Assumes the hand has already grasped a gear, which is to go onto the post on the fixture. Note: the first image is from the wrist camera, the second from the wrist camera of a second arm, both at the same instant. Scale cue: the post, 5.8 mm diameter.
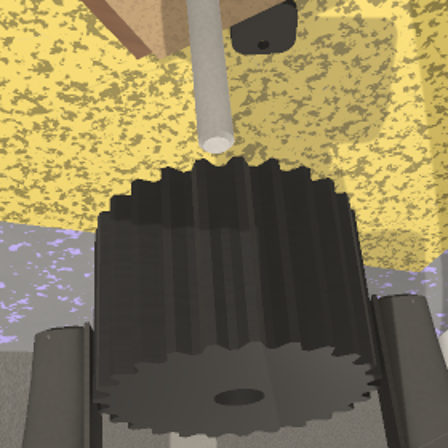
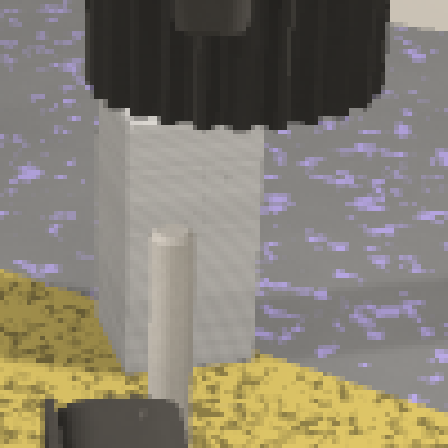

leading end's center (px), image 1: (226, 233)
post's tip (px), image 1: (216, 145)
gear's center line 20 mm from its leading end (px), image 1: (237, 368)
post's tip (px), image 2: (173, 231)
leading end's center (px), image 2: (233, 80)
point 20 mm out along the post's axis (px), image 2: (176, 83)
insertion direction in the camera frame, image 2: [0.02, 0.88, 0.48]
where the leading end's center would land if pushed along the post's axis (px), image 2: (227, 236)
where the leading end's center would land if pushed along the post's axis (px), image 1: (215, 116)
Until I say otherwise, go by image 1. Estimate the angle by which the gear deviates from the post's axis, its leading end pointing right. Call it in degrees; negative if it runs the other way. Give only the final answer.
1
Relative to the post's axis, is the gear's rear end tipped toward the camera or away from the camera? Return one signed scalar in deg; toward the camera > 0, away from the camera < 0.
0
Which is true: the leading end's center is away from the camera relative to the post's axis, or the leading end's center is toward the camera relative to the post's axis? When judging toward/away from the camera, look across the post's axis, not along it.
toward
